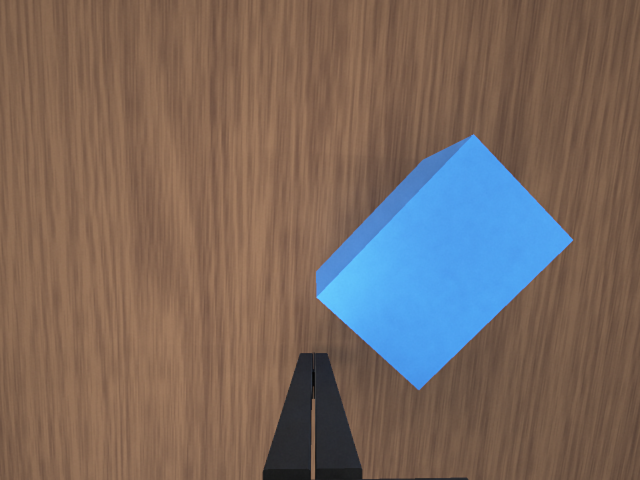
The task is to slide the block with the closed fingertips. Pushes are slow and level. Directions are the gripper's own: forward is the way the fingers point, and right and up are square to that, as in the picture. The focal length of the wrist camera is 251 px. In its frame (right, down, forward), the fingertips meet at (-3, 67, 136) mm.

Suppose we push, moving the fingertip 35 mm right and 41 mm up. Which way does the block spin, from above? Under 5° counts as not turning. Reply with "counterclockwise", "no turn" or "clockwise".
no turn

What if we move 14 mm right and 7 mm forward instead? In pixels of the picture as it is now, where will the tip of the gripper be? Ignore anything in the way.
(338, 357)

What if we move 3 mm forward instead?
(313, 361)
